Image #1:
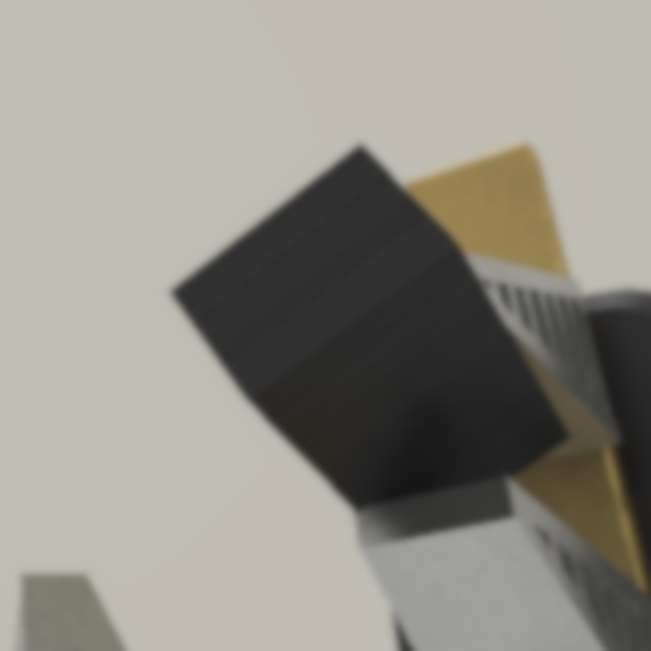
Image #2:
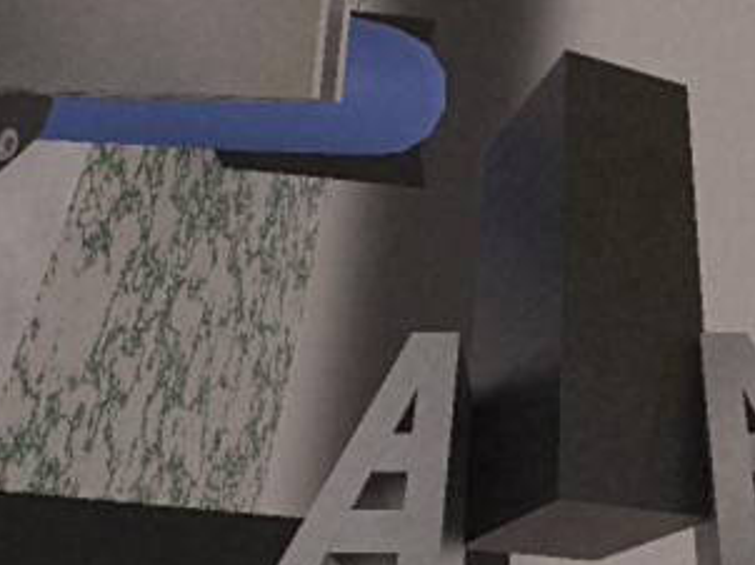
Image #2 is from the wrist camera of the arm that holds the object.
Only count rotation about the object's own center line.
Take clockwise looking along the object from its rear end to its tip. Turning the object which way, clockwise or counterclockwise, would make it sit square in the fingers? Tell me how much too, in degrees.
counterclockwise, 26.3°

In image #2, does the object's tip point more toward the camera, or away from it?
away
